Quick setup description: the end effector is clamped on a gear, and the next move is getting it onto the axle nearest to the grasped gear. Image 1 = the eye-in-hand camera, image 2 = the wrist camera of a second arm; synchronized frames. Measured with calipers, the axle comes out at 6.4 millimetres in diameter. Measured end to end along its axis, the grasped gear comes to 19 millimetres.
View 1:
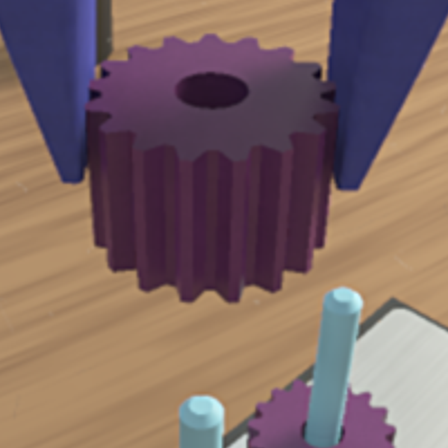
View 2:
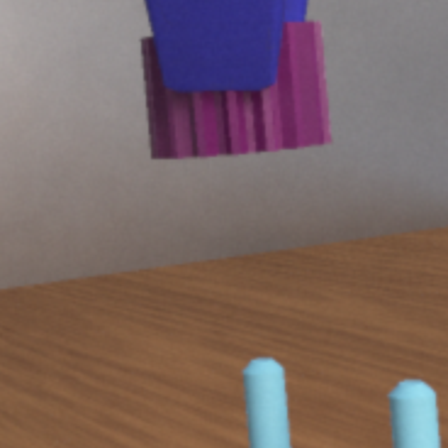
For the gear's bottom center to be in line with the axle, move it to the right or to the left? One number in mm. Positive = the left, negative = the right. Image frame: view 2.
-0.3
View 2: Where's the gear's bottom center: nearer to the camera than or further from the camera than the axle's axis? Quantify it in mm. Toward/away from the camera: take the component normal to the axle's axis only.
0.5 mm nearer
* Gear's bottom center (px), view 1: [209, 225]
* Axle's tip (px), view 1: [201, 405]
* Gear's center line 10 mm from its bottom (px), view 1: [210, 156]
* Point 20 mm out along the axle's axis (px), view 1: [203, 304]
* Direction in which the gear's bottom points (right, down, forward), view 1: [0.00, 0.87, 0.49]
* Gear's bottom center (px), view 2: [241, 150]
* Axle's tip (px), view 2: [262, 360]
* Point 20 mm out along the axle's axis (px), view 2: [250, 233]
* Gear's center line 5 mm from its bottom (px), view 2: [238, 118]
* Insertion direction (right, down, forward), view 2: [0.09, 1.00, 0.03]
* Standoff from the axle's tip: 33.1 mm
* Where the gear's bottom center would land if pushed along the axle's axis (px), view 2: [260, 361]
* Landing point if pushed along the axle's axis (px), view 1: [205, 406]
